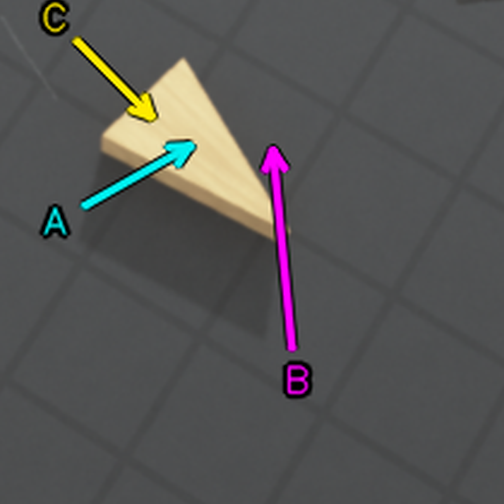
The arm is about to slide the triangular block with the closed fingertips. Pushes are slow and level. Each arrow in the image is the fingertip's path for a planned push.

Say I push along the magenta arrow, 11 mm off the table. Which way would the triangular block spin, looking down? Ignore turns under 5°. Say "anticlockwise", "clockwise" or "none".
anticlockwise
